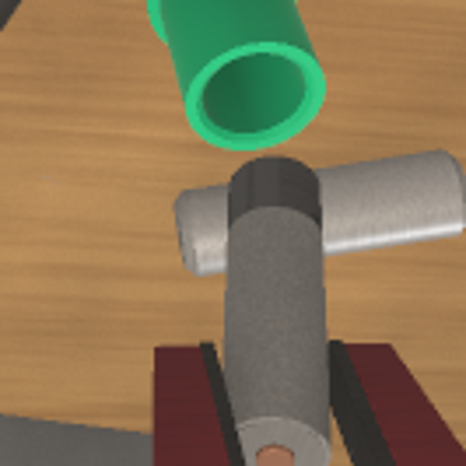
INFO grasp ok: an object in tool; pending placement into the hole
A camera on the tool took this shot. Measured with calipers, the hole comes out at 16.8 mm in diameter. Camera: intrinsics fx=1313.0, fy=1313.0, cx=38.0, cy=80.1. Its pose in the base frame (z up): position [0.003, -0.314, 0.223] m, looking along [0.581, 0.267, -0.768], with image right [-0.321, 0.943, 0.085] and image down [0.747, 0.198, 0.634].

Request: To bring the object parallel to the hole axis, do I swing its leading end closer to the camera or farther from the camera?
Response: Closer

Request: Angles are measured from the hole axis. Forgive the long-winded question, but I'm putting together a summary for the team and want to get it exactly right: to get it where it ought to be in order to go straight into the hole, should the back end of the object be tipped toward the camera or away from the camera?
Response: Away

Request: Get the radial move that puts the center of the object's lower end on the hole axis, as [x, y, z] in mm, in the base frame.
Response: [-8.6, -4.8, 0.0]

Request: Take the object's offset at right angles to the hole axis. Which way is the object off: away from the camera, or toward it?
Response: away

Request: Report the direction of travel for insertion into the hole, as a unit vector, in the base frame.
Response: [0.00, 0.00, -1.00]

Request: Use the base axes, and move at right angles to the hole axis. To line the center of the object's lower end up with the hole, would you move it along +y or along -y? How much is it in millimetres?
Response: -y, 4.8 mm

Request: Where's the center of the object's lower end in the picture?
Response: (274, 187)

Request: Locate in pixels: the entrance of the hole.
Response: (255, 98)

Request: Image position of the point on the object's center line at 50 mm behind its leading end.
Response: (275, 454)

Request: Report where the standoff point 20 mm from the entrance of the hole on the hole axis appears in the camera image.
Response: (284, 185)

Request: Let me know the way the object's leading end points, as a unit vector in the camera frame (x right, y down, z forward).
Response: [0.14, -0.62, 0.77]

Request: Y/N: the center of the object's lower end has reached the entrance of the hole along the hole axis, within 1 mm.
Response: No

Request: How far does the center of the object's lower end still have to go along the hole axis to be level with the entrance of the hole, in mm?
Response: 10.6 mm

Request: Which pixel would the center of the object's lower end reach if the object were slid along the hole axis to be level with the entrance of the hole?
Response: (260, 142)
